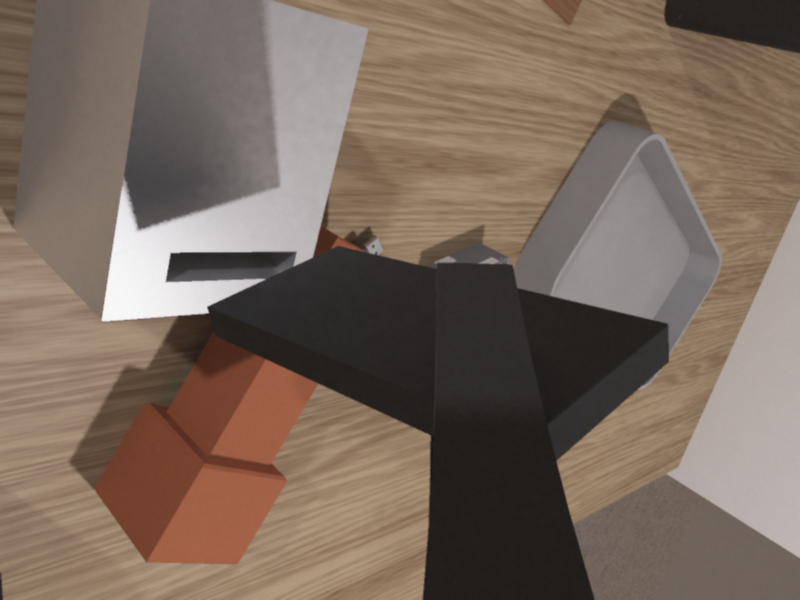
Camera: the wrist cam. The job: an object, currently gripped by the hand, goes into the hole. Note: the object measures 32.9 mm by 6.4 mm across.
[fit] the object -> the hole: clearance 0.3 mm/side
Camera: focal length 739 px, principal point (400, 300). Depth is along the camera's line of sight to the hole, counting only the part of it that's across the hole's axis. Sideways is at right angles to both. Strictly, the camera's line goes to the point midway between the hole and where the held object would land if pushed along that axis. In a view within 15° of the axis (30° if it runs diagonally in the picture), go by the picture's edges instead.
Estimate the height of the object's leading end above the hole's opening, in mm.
21 mm

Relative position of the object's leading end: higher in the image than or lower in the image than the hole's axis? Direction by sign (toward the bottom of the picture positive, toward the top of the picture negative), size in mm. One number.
-2

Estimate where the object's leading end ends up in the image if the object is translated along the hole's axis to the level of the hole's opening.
(225, 249)

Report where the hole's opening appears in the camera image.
(235, 266)

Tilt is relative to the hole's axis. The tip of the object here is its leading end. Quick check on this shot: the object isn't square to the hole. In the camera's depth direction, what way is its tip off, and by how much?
Away from the camera, 9°

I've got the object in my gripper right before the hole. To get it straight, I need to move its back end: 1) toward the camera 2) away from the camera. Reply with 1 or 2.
2

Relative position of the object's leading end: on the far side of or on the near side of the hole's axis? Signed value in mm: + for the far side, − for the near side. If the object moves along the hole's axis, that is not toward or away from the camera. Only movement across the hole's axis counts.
-5

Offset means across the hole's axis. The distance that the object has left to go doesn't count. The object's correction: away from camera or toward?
Away from the camera.

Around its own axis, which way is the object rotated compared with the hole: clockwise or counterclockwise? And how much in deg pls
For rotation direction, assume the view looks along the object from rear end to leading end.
Counterclockwise, 21 degrees

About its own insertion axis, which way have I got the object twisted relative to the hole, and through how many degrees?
Counterclockwise, through 21 degrees.

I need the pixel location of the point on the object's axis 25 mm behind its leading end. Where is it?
(357, 314)

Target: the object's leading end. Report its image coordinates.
(279, 288)

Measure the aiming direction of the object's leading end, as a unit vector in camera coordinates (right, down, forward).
[-0.68, -0.20, 0.70]

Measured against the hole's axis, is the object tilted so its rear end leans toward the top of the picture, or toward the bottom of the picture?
Up

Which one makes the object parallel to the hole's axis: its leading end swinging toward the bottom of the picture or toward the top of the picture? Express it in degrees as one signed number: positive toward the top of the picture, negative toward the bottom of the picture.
+10

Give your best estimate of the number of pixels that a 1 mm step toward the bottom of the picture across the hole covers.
4.4

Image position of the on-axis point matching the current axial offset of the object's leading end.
(288, 305)

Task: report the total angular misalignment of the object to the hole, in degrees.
13 degrees
